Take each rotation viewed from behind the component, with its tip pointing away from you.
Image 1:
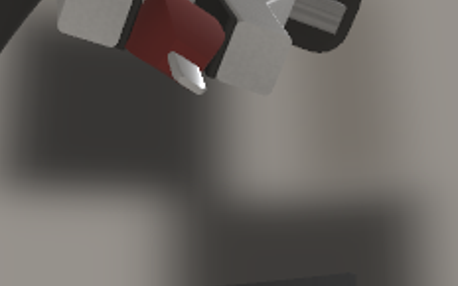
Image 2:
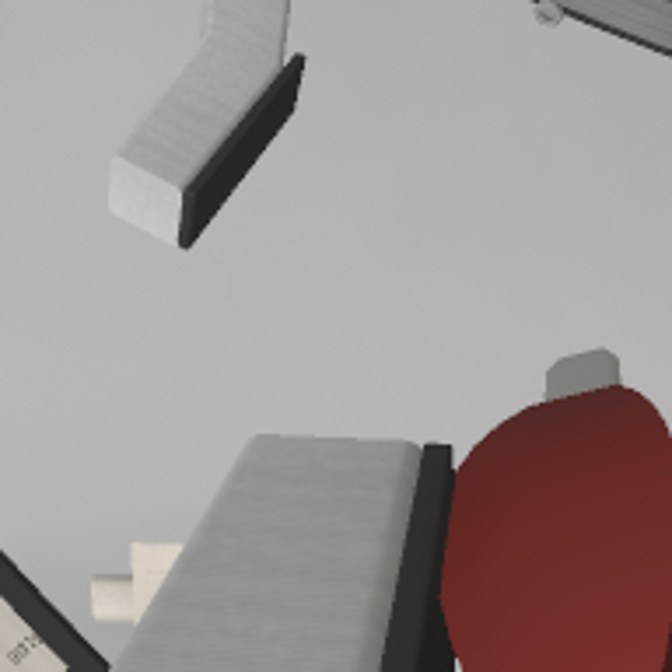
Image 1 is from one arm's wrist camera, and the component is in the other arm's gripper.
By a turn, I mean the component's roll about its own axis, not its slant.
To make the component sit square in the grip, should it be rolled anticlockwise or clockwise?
Clockwise
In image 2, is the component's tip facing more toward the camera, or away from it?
Away
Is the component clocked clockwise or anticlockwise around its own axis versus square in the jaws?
Anticlockwise
